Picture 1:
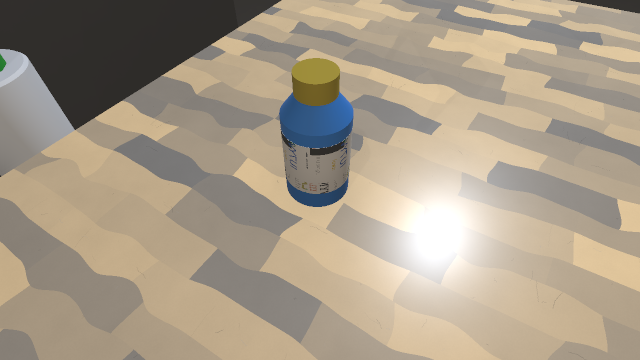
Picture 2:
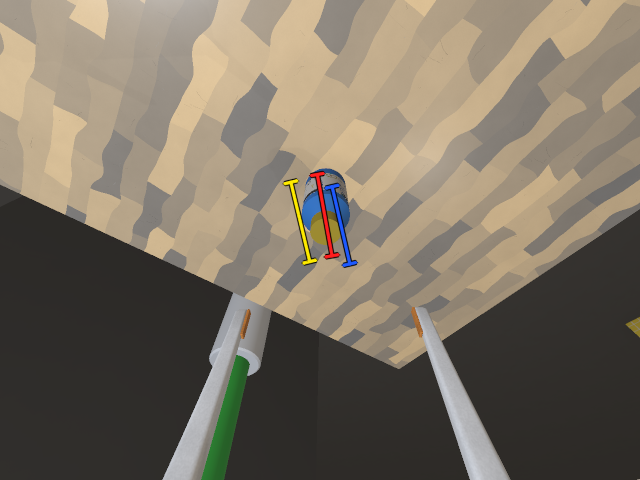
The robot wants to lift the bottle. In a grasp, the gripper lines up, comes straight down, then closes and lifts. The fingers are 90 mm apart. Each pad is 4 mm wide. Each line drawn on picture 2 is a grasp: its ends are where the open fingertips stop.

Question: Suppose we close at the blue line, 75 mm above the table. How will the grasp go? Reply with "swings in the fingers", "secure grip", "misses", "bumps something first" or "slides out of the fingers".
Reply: slides out of the fingers
